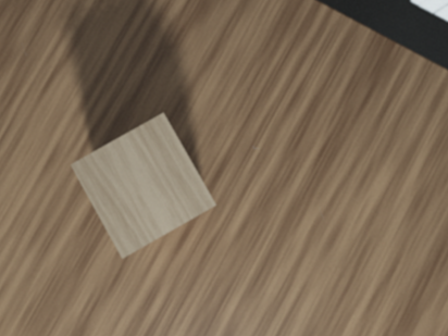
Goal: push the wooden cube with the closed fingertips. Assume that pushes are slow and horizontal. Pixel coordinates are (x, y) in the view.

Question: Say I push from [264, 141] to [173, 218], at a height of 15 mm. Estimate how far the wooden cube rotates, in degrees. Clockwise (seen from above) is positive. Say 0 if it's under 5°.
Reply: 43
